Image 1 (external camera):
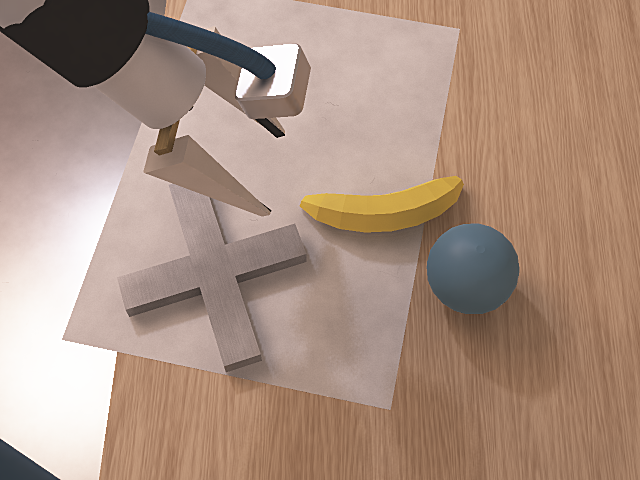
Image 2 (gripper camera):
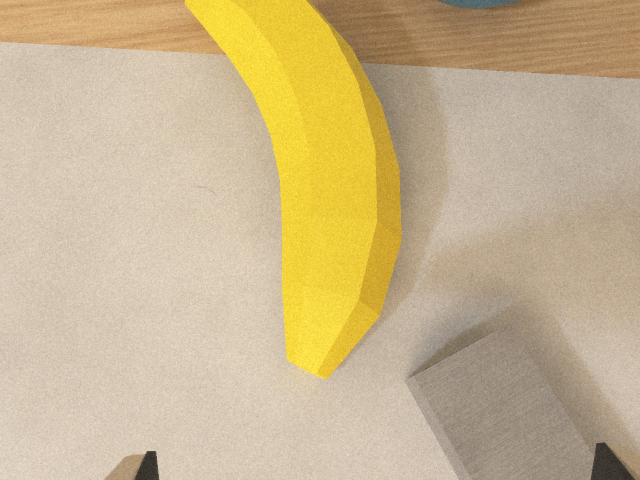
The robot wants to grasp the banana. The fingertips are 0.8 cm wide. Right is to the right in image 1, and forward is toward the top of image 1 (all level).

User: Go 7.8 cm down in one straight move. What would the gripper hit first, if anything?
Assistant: The cross-shaped solid steel part
